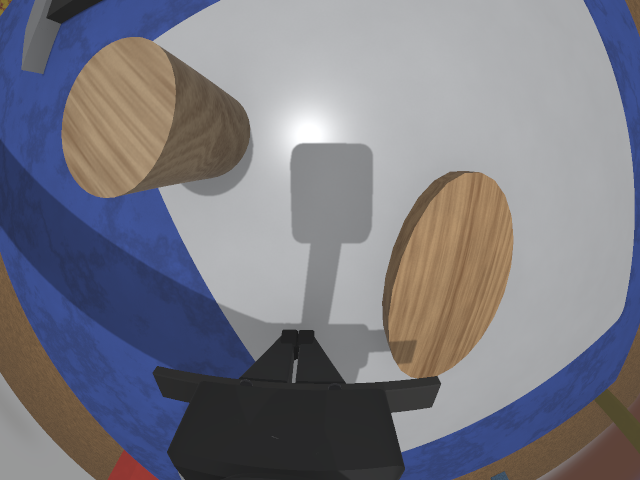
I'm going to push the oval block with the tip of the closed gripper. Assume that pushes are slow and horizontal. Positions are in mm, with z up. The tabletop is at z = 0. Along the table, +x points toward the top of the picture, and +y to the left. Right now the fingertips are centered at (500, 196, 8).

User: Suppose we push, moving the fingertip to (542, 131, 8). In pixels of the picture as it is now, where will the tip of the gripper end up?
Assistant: (425, 264)

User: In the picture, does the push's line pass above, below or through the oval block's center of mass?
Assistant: Above it

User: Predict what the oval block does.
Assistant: It slides, and turns clockwise by about 15° (seen from above).
